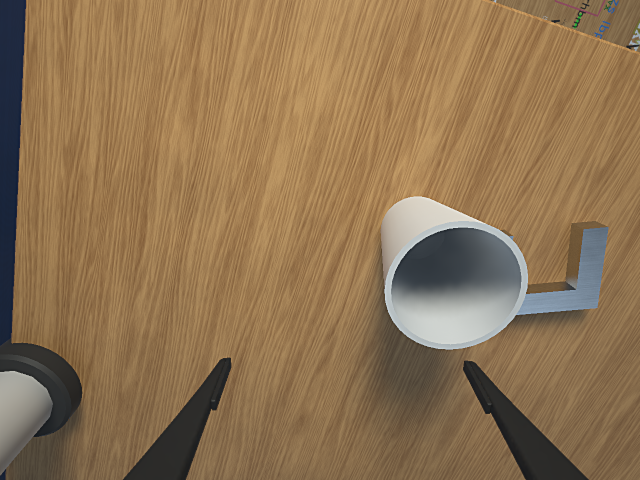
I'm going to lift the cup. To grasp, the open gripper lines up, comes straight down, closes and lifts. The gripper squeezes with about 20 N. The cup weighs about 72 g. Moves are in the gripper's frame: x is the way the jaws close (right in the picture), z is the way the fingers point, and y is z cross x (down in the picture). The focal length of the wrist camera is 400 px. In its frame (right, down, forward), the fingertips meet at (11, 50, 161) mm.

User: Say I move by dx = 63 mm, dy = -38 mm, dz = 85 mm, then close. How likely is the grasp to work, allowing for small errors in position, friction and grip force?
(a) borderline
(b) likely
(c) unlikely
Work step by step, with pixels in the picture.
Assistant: Open fingertips: (369, 214) and (533, 216)
Their height above the table: 81 mm
Way in: clear.
The fingers overlap it by 23 mm from their tips.
They only catch its edge, so the first finger pushes it aside.
Answer: c

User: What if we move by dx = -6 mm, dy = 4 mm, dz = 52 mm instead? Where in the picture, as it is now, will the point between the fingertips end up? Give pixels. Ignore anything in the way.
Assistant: (330, 307)

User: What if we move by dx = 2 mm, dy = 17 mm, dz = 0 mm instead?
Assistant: (351, 397)

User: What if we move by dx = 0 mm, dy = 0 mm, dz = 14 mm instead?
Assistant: (345, 342)

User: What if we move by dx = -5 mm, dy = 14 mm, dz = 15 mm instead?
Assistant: (333, 369)

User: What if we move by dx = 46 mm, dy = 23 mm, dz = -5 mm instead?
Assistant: (459, 419)

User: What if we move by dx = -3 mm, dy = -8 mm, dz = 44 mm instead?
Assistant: (335, 295)

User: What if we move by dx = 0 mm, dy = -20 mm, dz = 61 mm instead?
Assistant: (342, 259)
